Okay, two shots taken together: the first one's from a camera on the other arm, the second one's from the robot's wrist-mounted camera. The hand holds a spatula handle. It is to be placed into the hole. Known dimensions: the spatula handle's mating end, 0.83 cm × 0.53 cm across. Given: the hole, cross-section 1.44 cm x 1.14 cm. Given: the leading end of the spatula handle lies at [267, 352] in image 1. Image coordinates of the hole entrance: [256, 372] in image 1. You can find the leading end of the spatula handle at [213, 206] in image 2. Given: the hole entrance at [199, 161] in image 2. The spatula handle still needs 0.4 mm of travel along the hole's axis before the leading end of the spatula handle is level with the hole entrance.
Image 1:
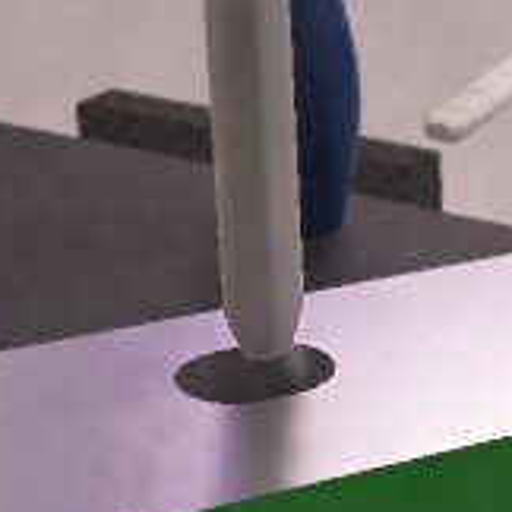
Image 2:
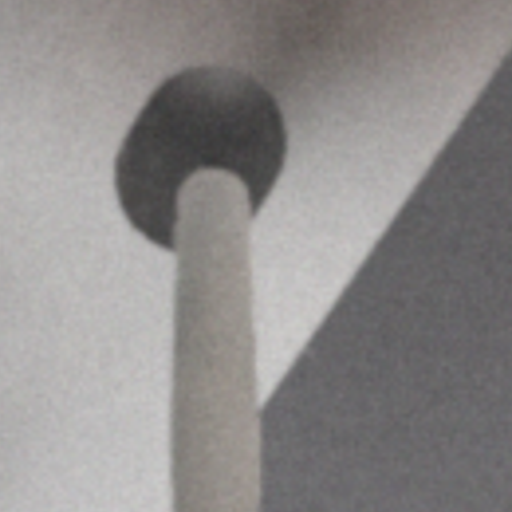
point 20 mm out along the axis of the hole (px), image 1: [241, 157]
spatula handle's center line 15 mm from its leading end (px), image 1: [257, 190]
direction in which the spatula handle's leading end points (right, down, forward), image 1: [-0.02, 0.92, 0.40]
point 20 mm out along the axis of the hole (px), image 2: [181, 229]
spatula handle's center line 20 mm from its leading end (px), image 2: [213, 305]
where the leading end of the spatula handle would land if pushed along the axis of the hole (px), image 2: [213, 204]
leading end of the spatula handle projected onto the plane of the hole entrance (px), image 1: [267, 356]
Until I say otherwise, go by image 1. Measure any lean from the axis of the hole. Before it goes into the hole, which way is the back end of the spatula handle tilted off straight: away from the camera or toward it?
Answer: The back end is tilted 6° away from the camera.
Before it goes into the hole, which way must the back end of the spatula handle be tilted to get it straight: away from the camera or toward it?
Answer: The back end must be tilted 6° toward the camera.
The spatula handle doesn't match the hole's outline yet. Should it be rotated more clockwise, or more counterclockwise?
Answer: It should be rotated more clockwise.
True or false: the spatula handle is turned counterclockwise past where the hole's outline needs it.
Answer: True
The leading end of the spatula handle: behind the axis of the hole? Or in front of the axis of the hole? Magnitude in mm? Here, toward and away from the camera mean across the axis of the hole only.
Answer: 3 mm behind
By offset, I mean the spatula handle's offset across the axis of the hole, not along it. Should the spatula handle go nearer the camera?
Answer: Yes
